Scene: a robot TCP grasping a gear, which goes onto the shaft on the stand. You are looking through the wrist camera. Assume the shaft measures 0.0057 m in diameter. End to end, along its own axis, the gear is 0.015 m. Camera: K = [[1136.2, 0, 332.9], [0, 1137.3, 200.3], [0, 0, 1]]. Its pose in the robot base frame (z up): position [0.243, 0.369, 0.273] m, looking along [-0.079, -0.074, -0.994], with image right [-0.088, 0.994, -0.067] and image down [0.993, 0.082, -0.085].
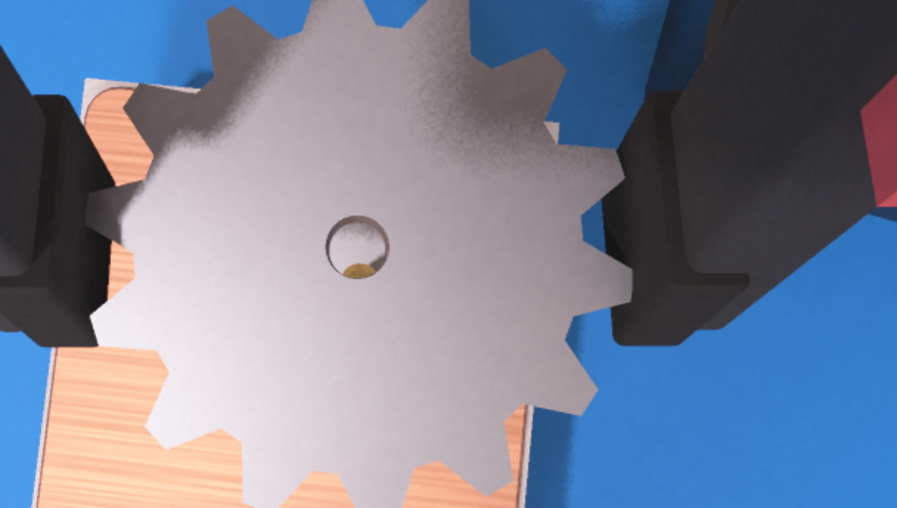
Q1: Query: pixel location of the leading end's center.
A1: (357, 250)

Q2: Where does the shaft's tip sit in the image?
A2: (359, 282)

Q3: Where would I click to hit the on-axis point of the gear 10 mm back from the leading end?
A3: (357, 248)

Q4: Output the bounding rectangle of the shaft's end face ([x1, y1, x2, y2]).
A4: [346, 269, 372, 295]

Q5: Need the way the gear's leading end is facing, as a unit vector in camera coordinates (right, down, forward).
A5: [0.02, 0.07, 1.00]

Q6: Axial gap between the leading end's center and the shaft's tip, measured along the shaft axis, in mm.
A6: Hard to tell from nearly end-on: about 35 to 53 mm. A side view would settle it.

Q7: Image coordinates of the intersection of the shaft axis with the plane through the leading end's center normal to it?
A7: (341, 276)

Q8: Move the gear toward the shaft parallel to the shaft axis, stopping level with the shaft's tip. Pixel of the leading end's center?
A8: (371, 263)

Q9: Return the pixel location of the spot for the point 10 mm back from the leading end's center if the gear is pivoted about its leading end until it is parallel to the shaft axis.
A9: (352, 246)

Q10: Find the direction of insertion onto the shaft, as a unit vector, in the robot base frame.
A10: [0.00, 0.00, -1.00]

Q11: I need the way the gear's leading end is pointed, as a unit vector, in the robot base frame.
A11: [-0.02, -0.05, -1.00]

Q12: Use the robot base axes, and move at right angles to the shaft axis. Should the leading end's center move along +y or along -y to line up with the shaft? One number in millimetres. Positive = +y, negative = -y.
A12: -1.5

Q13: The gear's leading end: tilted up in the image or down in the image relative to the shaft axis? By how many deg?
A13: 1 degree up

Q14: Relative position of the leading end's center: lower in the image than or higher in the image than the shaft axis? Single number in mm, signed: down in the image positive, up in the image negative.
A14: -2.8

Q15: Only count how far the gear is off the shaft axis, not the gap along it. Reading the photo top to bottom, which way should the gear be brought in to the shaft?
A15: Toward the bottom

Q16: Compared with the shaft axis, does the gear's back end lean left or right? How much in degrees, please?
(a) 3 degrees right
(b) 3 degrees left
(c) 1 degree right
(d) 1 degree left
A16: a

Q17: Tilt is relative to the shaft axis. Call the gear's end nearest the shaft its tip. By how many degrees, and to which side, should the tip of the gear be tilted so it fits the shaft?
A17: 3° to the right

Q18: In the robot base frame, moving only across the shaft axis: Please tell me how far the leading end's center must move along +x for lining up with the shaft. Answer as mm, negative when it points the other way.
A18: +3.0
